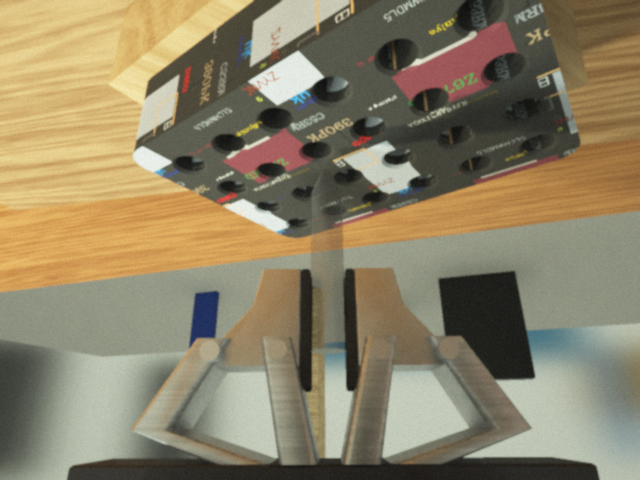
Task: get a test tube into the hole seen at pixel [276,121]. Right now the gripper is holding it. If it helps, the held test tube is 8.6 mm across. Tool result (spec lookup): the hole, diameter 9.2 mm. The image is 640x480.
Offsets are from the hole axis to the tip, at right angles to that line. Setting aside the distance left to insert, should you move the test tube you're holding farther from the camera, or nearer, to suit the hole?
Nearer
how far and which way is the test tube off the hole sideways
14.2 mm right
